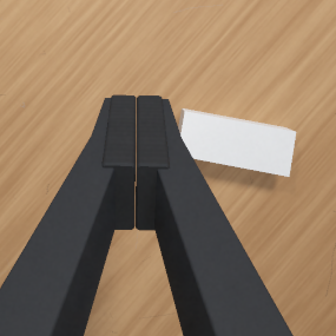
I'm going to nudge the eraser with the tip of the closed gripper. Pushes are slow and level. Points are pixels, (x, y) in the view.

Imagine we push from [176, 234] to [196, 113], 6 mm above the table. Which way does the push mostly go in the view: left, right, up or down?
up

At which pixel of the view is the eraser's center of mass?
[233, 141]

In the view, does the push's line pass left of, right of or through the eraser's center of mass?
Left of it

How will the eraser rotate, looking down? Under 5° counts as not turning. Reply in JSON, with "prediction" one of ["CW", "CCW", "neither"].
{"prediction": "CW"}
